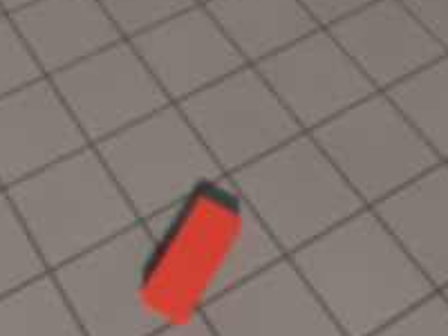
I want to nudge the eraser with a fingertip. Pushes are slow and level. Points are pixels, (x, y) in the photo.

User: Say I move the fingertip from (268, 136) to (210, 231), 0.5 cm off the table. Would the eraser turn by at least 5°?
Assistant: No.

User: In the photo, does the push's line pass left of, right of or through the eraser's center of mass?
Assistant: Through it

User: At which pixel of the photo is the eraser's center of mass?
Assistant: (192, 260)
